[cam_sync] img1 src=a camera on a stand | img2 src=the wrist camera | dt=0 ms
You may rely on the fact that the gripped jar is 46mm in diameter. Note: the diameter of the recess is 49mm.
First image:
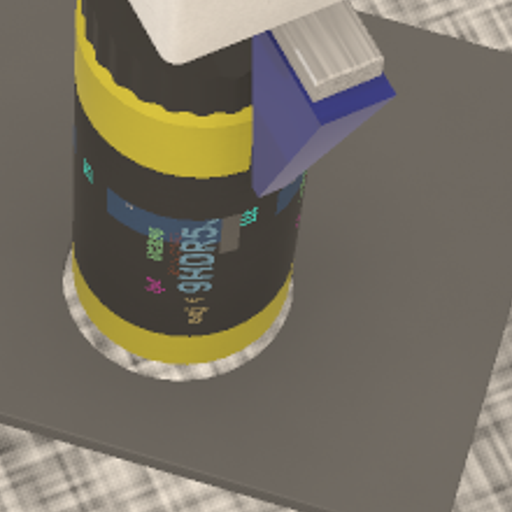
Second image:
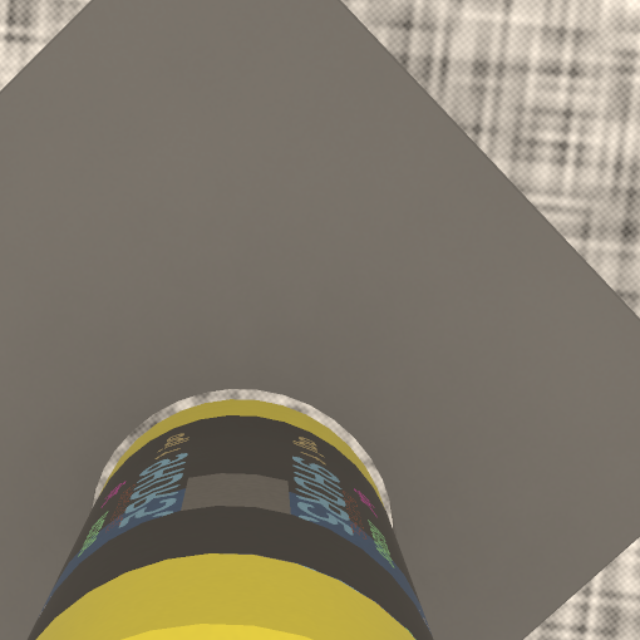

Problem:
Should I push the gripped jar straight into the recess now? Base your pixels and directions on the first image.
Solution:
Yes. It's lined up and straight, so push it straight in.
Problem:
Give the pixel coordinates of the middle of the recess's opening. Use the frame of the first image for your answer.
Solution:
(178, 276)
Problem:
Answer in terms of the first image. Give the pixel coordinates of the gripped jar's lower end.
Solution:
(181, 271)
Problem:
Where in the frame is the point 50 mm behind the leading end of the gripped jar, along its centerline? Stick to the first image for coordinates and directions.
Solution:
(191, 149)
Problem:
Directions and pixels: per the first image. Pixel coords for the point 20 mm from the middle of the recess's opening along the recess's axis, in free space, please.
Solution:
(182, 230)
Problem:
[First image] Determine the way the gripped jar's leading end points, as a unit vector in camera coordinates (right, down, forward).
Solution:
[-0.05, 0.44, 0.90]
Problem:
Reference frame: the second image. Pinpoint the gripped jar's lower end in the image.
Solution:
(240, 541)
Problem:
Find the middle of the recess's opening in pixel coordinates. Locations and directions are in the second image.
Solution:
(240, 542)
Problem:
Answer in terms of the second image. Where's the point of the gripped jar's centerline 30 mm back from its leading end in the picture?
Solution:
(236, 609)
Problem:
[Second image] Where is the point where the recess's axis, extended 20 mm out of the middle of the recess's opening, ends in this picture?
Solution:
(237, 584)
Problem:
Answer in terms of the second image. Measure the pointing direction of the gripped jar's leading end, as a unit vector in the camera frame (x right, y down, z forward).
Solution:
[0.04, -0.09, 0.99]
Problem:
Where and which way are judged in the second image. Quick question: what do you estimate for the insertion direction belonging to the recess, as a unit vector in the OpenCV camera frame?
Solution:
[0.04, -0.10, 0.99]
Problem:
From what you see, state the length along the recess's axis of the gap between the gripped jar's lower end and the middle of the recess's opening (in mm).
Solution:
1.8 mm
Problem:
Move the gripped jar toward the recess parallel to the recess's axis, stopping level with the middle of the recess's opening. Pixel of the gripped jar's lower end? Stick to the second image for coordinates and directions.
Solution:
(240, 538)
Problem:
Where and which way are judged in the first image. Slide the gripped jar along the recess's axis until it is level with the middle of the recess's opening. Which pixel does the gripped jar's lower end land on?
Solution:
(181, 275)
